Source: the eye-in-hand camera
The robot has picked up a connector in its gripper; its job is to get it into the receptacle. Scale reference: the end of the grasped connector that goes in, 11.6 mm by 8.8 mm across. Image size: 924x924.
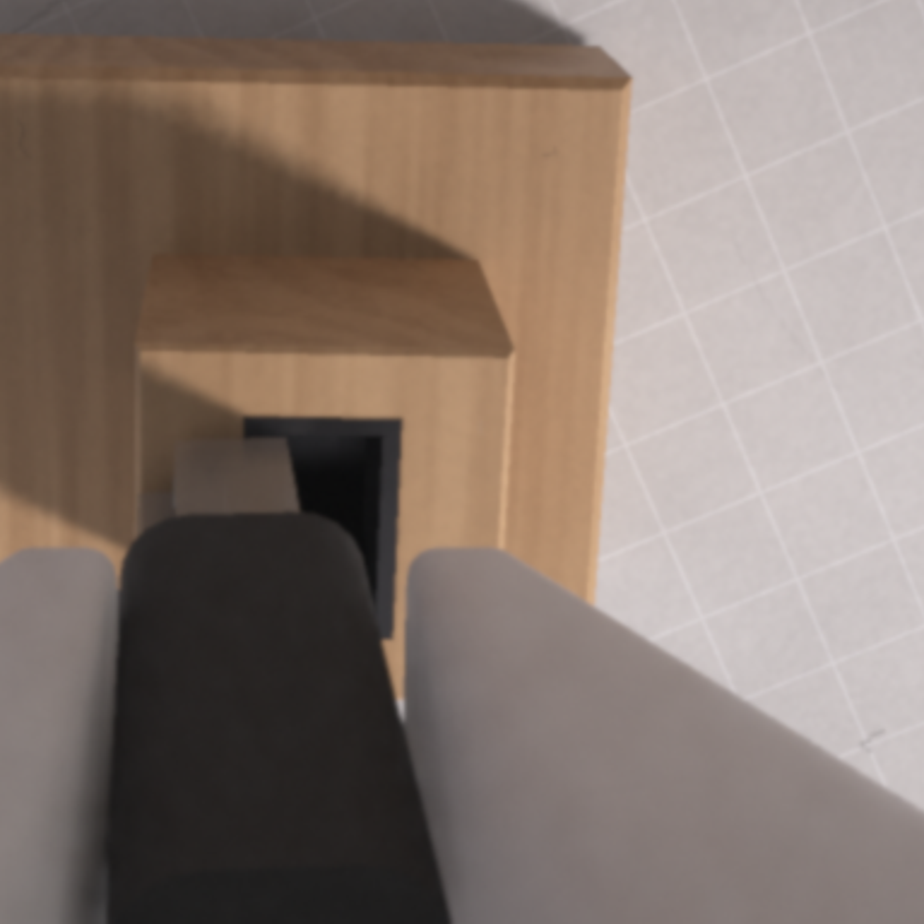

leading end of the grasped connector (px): (230, 527)
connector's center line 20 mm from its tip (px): (246, 695)
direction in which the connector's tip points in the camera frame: [-0.06, -0.26, 0.96]
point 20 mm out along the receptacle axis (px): (331, 695)
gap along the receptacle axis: 0.3 mm
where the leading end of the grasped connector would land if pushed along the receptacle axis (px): (230, 525)
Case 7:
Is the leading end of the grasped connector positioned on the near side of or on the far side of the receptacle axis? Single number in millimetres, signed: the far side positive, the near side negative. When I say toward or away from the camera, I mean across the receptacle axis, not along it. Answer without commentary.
-0.3
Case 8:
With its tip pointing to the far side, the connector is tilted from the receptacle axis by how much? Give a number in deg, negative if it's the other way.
0
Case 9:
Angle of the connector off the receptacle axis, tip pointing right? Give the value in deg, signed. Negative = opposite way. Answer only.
-3
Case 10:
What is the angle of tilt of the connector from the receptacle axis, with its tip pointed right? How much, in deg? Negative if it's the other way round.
-3
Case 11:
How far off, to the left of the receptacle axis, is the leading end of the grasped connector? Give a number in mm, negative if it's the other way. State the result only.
5.4
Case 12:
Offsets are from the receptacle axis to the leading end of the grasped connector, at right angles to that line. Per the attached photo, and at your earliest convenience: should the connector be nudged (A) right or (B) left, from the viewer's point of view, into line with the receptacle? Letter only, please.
A
